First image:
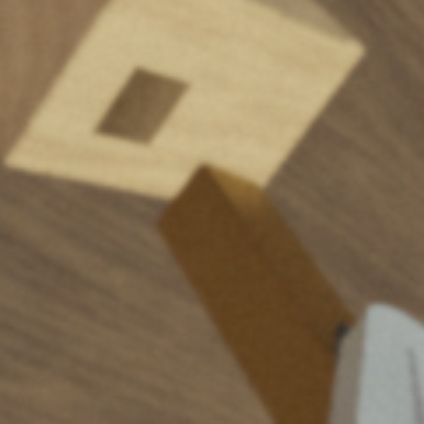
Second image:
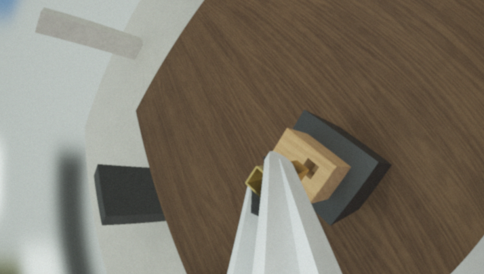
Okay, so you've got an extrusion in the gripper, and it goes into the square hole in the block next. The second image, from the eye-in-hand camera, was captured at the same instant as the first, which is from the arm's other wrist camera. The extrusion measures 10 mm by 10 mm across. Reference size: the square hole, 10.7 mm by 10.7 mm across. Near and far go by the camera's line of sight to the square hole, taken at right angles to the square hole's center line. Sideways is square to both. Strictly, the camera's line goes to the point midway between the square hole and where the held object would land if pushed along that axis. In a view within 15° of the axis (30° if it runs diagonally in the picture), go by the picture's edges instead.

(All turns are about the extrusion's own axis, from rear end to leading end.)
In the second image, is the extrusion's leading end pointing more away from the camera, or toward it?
Away
